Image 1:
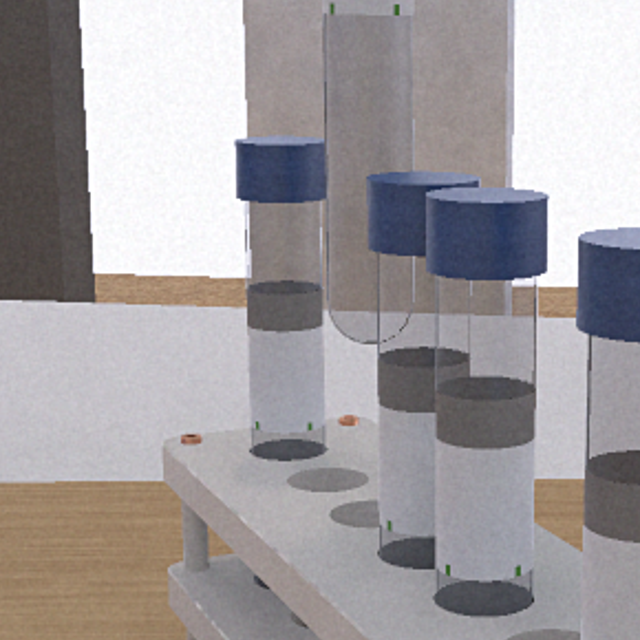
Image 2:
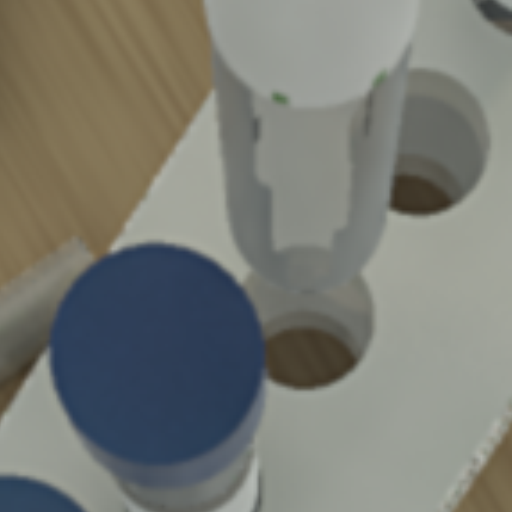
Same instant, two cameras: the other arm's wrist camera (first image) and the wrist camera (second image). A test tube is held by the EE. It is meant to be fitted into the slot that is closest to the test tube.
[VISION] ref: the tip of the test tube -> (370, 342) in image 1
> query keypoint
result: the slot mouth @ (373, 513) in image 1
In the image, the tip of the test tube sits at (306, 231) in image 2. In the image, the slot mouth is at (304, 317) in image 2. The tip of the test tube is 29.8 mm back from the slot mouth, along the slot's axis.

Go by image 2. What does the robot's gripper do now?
It's lined up and straight, so guide it straight in.
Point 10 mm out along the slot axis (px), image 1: (372, 457)
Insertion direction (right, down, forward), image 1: [-0.01, 0.97, 0.25]
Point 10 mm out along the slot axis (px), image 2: (305, 292)
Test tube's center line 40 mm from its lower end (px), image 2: (310, 68)
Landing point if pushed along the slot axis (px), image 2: (304, 316)
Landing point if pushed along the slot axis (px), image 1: (372, 513)
